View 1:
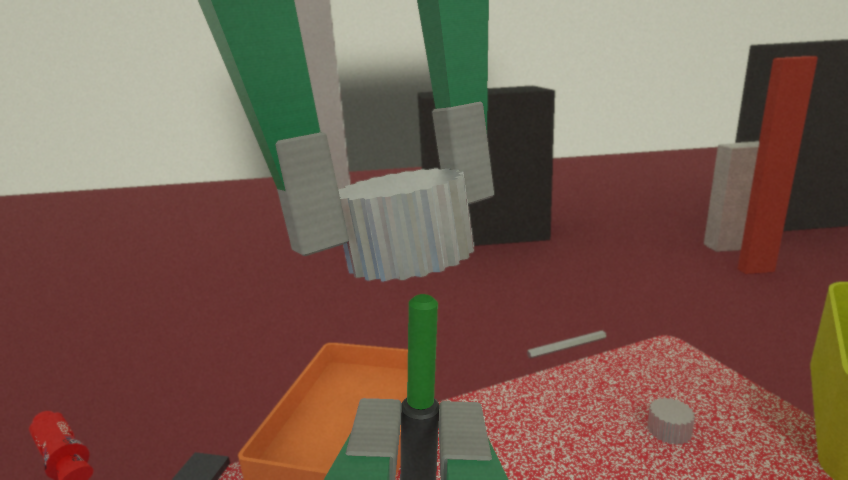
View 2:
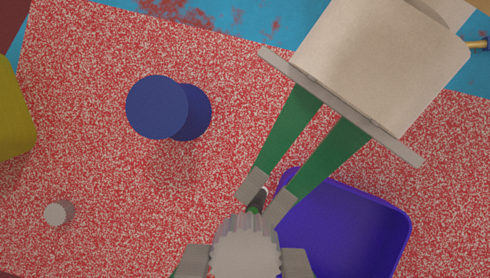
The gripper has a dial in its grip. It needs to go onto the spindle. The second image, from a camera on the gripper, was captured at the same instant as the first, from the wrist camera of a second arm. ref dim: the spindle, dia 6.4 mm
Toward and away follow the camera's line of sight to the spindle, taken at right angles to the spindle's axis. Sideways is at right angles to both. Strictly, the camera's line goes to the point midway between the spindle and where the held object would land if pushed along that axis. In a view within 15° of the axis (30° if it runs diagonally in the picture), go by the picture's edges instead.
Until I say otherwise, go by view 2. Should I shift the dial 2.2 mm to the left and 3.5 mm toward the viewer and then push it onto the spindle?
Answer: No. Tilt the dial's tail end 9° to the left and 7° toward the viewer, pivoting on its leading end. Then make that move, and push it straight on.
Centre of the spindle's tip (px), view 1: [423, 298]
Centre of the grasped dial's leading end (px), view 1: [410, 256]
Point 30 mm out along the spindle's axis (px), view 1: [427, 160]
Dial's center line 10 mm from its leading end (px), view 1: [402, 211]
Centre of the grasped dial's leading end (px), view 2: [246, 241]
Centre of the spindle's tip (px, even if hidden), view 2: [246, 226]
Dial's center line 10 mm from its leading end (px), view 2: [245, 254]
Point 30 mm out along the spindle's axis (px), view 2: [236, 249]
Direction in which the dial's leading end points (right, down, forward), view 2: [0.02, -0.15, 0.99]
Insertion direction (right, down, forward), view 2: [0.13, 0.02, 0.99]
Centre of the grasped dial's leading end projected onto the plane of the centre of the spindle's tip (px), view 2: [248, 235]
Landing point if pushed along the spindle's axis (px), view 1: [410, 292]
